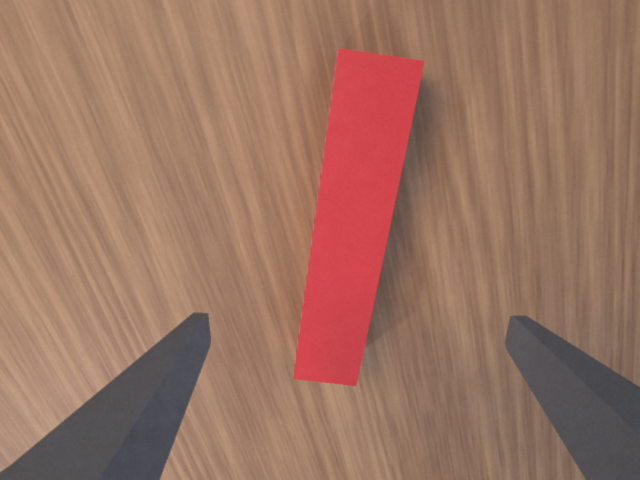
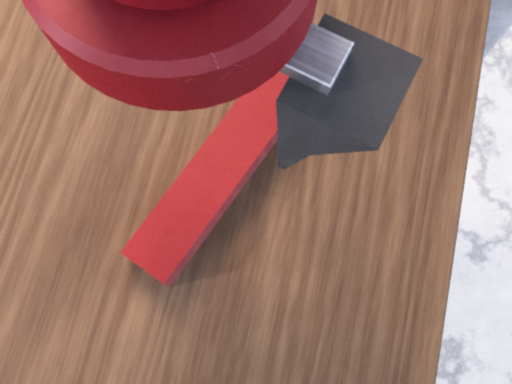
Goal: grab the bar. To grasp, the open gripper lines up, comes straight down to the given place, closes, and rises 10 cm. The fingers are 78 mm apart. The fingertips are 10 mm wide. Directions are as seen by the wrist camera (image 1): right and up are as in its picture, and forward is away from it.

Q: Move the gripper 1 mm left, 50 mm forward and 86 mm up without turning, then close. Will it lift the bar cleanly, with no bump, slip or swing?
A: Yes.

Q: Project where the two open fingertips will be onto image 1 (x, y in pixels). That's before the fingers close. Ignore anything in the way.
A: (244, 77) and (444, 79)

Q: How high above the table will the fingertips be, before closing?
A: 11 mm
